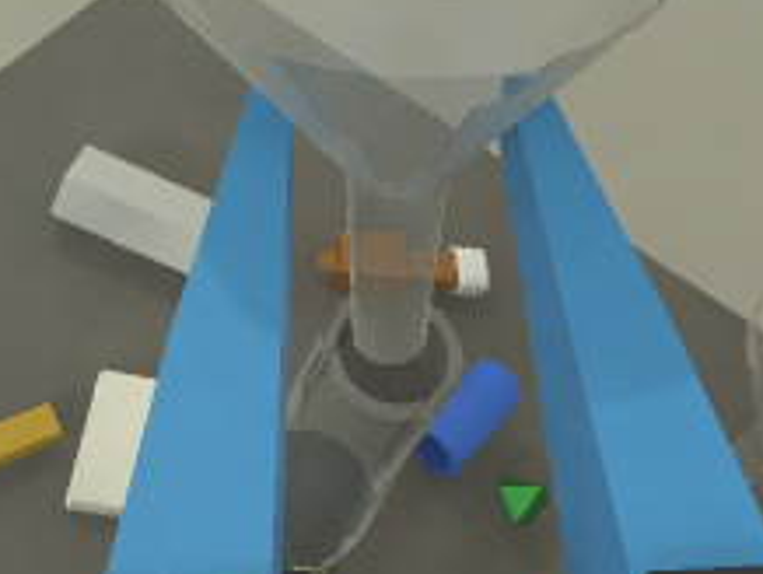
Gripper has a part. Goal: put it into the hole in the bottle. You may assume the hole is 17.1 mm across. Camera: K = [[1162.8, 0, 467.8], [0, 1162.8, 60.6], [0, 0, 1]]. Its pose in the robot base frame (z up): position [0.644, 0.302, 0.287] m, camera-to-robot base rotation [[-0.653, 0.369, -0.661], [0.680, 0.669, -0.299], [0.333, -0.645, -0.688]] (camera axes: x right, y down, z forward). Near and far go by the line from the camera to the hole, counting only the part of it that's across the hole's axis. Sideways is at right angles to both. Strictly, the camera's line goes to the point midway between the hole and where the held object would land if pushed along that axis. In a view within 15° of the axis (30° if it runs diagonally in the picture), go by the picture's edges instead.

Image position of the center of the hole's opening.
[393, 350]
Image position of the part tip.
[389, 335]
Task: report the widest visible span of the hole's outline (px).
115
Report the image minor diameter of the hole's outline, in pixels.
99
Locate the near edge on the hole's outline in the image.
[367, 395]
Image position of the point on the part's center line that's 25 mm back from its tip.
[395, 211]
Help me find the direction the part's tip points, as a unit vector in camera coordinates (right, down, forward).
[-0.07, 0.81, 0.59]
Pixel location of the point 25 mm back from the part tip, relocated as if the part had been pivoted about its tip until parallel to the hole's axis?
[443, 244]
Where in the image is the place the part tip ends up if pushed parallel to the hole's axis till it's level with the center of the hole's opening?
[383, 345]
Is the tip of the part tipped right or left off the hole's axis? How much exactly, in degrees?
18° right
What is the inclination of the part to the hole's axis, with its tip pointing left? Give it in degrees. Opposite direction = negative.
-18
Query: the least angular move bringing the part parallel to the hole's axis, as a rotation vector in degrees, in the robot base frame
[-18, -2, 0]
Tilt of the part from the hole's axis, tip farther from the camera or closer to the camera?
Closer
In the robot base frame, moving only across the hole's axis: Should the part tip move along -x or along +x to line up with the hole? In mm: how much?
0.6 mm -x
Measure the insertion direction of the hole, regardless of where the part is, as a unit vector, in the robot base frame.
[0.00, 0.00, -1.00]
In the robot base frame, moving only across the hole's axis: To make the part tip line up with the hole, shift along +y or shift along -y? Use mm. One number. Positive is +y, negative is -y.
1.6
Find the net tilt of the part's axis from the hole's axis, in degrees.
19
